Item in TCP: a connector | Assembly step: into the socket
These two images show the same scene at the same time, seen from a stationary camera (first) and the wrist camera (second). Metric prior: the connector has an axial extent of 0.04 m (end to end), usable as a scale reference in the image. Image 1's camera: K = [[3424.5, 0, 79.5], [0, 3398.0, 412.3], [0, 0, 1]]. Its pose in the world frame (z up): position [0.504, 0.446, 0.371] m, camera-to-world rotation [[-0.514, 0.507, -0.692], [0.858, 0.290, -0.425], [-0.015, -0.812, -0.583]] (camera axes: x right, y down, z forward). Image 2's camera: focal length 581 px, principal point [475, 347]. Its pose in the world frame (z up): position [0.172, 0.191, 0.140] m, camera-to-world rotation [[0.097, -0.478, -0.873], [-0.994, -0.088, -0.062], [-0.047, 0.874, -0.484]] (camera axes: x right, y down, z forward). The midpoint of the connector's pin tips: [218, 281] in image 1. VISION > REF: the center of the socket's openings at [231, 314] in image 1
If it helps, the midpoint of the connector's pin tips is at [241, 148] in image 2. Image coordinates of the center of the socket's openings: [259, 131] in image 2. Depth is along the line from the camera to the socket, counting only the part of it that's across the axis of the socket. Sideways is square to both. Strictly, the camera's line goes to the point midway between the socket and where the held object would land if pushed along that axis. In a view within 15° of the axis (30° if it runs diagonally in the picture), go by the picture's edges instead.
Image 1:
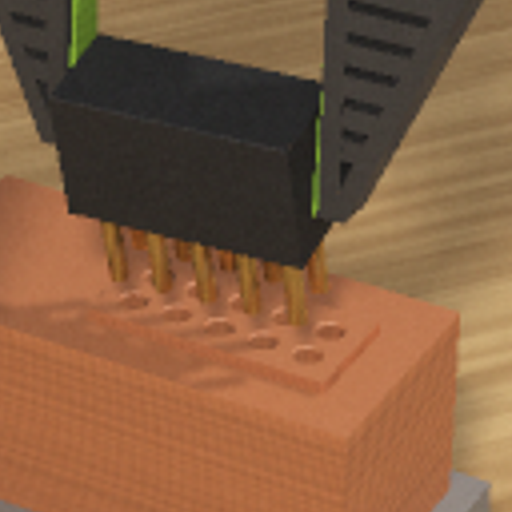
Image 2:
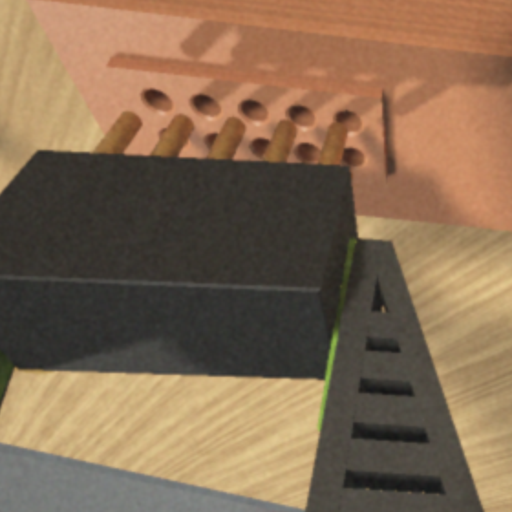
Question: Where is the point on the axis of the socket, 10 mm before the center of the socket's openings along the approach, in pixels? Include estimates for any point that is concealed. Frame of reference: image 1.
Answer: [232, 263]

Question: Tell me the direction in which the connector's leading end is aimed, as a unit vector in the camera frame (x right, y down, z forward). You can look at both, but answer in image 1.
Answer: [0.14, 0.71, 0.69]

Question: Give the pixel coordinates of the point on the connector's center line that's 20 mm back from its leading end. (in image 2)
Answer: [205, 226]

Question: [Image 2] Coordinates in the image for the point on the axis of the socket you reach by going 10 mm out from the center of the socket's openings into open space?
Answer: [246, 172]

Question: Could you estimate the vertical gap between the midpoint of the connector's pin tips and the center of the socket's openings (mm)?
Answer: 8.9

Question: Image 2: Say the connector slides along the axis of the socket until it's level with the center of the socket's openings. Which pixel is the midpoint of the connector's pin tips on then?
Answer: [254, 111]

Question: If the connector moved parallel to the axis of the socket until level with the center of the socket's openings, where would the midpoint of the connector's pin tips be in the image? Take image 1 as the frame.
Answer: [218, 327]

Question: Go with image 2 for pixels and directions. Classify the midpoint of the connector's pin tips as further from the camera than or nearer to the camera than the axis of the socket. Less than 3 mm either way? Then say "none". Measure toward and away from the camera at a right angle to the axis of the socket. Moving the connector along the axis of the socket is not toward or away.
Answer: nearer

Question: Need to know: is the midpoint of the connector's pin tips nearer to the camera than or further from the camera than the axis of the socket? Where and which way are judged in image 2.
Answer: nearer

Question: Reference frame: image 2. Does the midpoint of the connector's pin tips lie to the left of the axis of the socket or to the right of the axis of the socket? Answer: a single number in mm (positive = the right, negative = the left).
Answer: -1.7

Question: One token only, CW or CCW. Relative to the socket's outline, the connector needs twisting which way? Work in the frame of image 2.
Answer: CW

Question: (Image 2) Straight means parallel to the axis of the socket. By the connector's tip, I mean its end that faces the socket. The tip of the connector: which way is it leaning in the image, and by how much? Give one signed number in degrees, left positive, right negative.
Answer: -3°

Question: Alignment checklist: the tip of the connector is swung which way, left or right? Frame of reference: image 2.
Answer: right

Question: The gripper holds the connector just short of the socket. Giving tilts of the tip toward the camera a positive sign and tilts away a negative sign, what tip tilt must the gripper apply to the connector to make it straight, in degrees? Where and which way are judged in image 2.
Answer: +11°

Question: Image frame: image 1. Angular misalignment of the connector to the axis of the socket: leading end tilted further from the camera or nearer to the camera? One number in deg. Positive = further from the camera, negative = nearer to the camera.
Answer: +9

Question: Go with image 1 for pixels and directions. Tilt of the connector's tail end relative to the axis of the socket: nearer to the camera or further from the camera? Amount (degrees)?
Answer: 9° nearer
